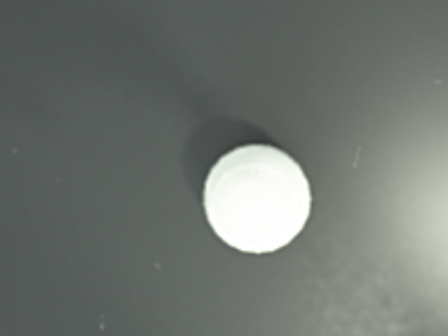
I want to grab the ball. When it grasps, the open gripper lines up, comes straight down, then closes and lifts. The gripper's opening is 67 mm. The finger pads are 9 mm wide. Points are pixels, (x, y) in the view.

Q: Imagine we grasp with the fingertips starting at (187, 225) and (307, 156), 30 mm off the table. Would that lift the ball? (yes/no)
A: yes
